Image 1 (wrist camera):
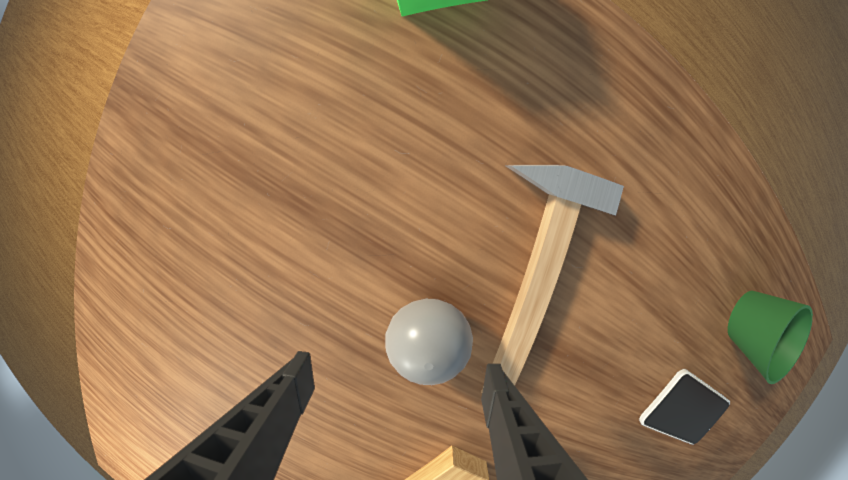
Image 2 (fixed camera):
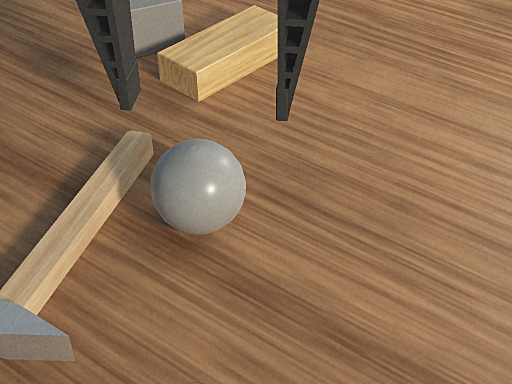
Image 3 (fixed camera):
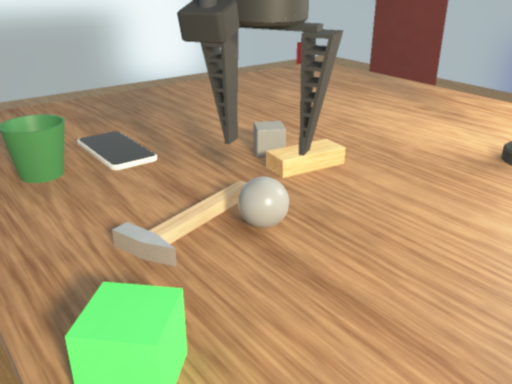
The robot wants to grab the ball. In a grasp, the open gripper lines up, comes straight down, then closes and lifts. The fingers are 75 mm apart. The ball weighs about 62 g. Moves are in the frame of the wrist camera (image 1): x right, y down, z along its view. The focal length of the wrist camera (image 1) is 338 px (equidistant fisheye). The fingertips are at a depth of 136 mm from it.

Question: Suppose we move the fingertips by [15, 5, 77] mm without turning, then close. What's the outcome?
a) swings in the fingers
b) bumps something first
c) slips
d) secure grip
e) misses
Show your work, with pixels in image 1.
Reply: Open fingertips: [372, 335] and [486, 340]
Their height above the table: 33 mm
Way in: clear.
The fingers overlap it by 25 mm from their tips.
Width at the pads: 56 mm
Once gripped, the pads press on it about 10° from head-on.
Weight: about 62 g
Center of mass: [429, 341], 5 mm horizontally from the middle of where it's gripped
The pads can hold that.
Answer: d

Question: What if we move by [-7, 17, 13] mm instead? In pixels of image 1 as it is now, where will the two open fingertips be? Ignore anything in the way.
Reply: [310, 390] and [463, 402]

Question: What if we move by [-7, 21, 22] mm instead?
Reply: [317, 391] and [461, 401]

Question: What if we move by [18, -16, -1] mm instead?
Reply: [349, 340] and [526, 347]

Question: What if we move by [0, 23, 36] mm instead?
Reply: [335, 384] and [470, 392]

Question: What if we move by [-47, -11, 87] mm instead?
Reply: [288, 306] and [392, 315]

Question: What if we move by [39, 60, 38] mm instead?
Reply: [407, 440] and [530, 439]

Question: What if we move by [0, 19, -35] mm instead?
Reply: [291, 447] and [496, 463]
